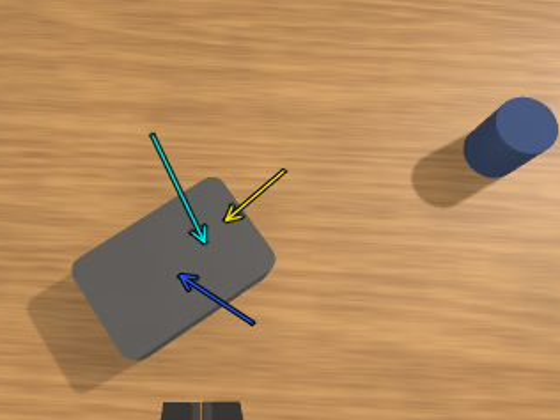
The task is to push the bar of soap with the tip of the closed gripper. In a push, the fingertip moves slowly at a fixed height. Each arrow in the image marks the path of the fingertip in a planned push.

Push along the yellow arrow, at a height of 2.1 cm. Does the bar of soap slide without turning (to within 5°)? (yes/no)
yes
